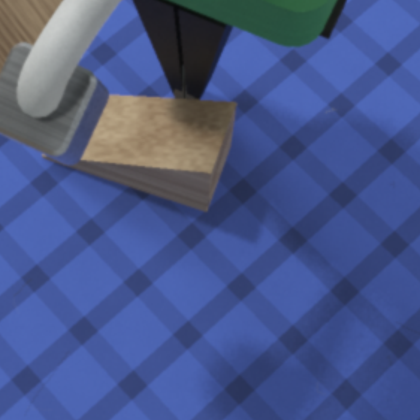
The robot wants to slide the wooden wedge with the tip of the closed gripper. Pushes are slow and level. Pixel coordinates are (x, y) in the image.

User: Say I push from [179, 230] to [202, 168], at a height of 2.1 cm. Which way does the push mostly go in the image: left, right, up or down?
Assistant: up

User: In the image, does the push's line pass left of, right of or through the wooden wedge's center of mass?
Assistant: Right of it

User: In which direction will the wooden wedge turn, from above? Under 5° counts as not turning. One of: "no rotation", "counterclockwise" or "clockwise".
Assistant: counterclockwise
